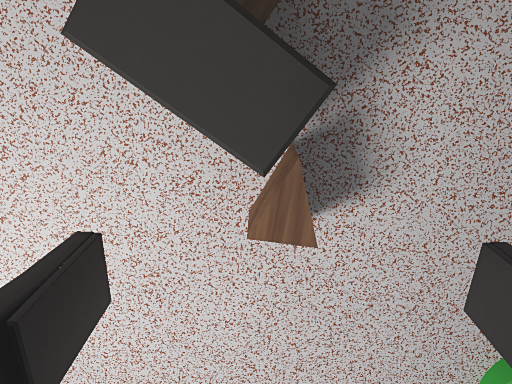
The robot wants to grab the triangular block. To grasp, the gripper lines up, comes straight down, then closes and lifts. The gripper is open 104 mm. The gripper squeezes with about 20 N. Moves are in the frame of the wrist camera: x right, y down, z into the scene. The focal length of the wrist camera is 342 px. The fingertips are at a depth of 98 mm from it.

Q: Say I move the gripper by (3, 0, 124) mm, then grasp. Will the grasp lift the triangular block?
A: Yes

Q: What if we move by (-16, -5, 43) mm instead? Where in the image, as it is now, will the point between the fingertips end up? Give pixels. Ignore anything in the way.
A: (239, 235)
